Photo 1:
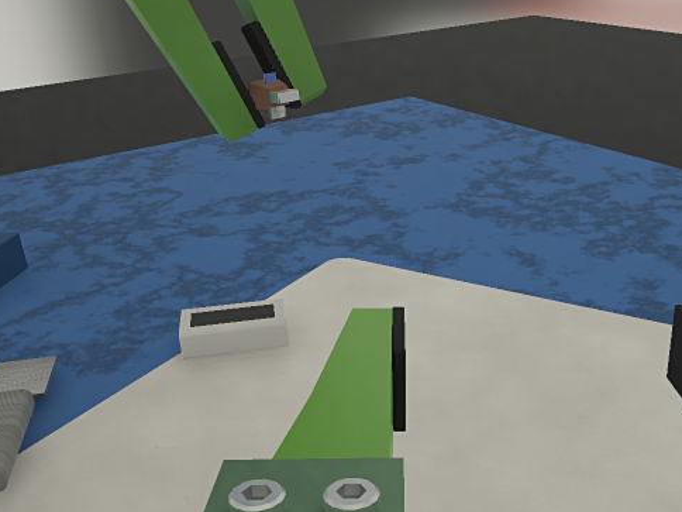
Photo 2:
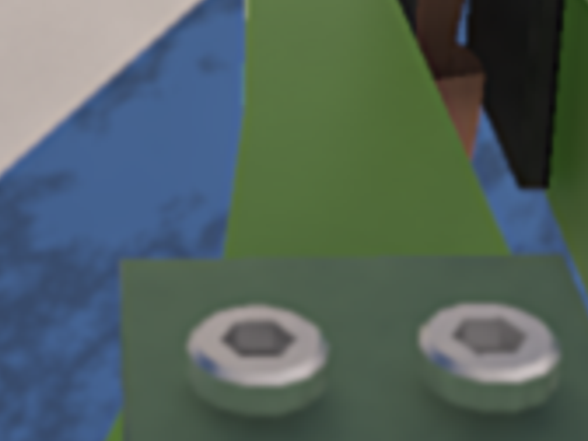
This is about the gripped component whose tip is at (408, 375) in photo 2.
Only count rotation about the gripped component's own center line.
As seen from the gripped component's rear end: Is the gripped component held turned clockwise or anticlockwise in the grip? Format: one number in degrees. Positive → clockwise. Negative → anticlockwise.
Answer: -17
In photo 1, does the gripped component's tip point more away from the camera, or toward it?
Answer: Toward
